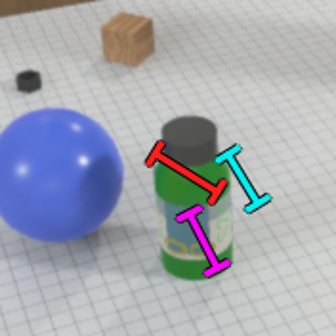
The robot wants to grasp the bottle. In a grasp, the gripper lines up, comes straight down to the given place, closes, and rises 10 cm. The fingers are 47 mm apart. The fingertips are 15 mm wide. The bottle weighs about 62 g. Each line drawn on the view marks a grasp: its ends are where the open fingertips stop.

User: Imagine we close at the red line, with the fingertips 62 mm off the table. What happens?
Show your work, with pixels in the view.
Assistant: Open fingertips: (155, 153) and (217, 191)
Way in: clear.
The fingers overlap it by 22 mm from their tips.
Width at the pads: 35 mm
Once gripped, the pads press on it about 30° from head-on.
Weight: about 62 g
Center of mass: (193, 203), 6 mm horizontally from the middle of where it's gripped
The pads can hold that.
Answer: It's held firmly, and lifts cleanly.
